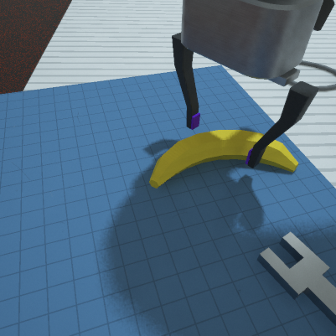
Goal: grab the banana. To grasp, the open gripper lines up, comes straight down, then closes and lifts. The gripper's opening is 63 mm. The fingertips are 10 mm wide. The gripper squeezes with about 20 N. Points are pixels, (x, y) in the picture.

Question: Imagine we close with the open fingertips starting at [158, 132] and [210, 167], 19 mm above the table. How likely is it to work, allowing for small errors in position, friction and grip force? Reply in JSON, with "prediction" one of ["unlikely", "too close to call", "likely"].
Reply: {"prediction": "too close to call"}
